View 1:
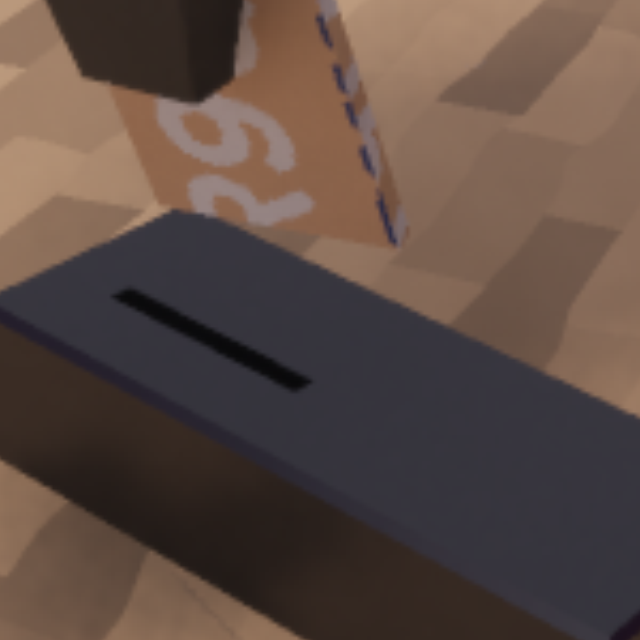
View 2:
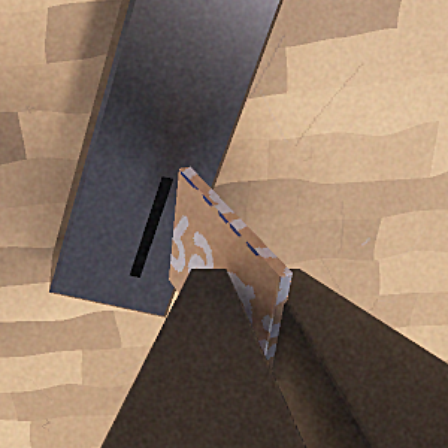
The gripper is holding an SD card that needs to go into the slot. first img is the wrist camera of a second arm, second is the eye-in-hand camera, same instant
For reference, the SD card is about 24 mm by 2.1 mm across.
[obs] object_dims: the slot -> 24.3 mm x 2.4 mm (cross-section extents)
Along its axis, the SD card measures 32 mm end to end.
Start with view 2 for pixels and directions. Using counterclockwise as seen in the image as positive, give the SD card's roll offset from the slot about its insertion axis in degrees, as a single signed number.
14
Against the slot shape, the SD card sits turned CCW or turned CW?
CCW
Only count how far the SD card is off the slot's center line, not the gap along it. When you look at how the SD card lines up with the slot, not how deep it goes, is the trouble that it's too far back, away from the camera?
No
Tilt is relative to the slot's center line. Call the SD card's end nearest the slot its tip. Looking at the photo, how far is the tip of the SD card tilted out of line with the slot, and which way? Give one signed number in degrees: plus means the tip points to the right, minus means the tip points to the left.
-18°
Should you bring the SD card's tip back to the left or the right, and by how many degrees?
The right, 18°
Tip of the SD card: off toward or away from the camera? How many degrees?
Toward, 10°
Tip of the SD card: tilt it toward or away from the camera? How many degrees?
Away, 10°
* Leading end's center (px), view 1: x=283, y=220
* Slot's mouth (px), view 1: x=209, y=338
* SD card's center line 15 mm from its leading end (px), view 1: x=235, y=93
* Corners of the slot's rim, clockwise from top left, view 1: x=110, y=297, x=130, y=287, x=314, y=381, x=295, y=392
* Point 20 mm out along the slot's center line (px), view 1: x=203, y=147
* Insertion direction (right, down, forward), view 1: [-0.08, 0.90, 0.43]
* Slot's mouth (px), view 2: x=150, y=228
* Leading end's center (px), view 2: x=178, y=225
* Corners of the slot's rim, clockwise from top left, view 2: x=162, y=176, x=173, y=178, x=140, y=277, x=129, y=275
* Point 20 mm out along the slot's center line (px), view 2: x=159, y=281
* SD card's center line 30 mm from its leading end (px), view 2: x=266, y=332
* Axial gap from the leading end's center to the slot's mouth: 16.9 mm
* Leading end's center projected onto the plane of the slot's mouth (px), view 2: x=169, y=185
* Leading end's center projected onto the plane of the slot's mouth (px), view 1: x=285, y=383
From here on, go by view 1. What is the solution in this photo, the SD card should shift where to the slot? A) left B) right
A
